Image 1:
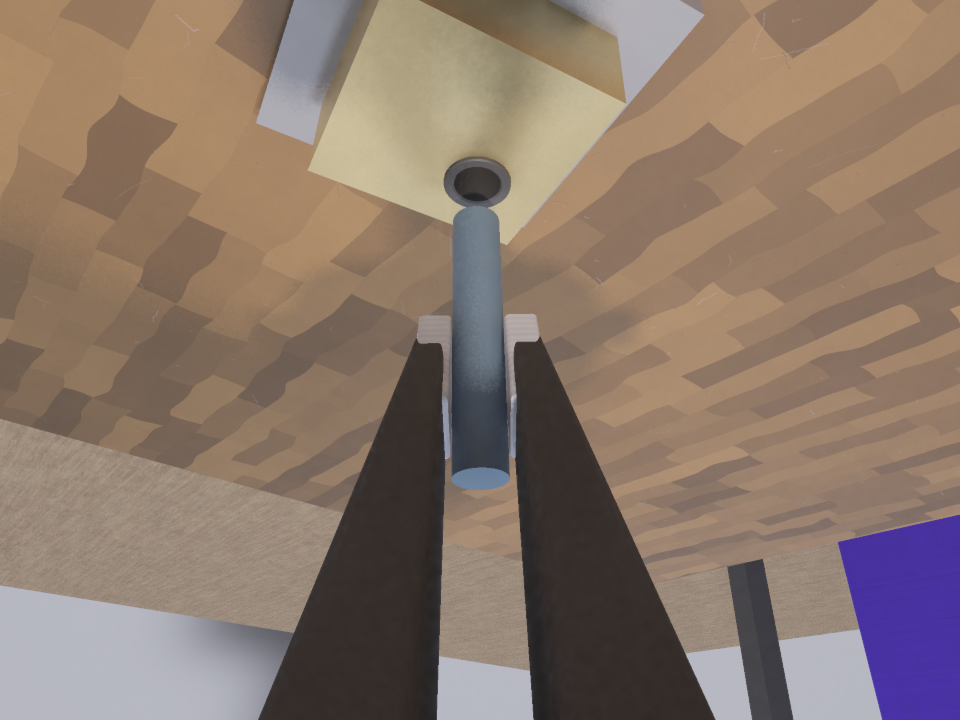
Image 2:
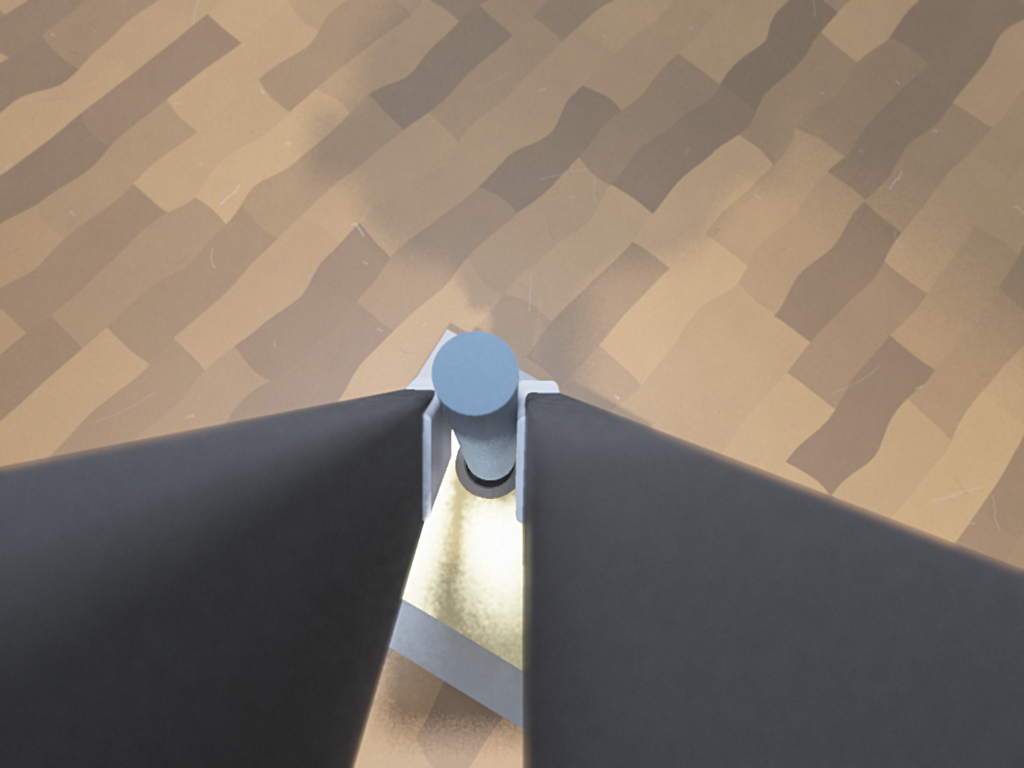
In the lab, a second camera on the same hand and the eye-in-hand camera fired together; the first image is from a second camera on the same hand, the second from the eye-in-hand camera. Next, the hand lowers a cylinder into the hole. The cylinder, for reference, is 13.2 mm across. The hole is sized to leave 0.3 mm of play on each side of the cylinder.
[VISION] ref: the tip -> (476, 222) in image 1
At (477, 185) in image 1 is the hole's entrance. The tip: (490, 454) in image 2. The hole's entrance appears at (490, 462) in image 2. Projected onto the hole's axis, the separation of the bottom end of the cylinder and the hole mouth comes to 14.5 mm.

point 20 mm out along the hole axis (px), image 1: (475, 237)
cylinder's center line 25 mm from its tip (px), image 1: (477, 292)
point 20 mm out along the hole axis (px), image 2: (490, 451)
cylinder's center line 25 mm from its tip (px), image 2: (487, 437)
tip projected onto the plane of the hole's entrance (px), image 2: (490, 463)
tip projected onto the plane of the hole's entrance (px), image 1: (477, 185)
